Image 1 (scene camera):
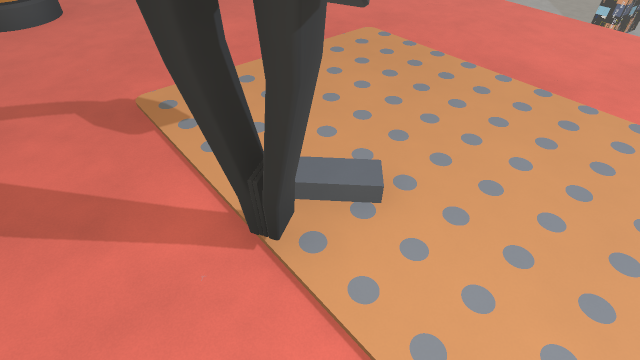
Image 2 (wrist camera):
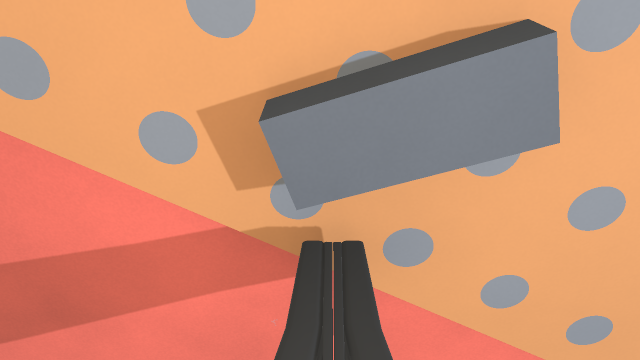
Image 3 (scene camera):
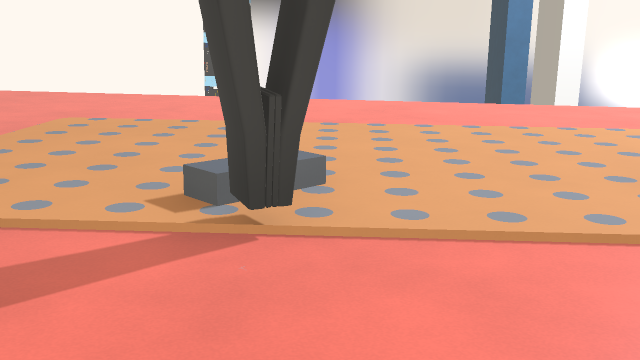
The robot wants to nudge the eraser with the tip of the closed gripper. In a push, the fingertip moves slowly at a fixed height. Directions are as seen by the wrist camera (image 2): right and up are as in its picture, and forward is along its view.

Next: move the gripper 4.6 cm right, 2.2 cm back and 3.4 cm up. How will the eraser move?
It slides, and turns counterclockwise by about 15° (seen from above).
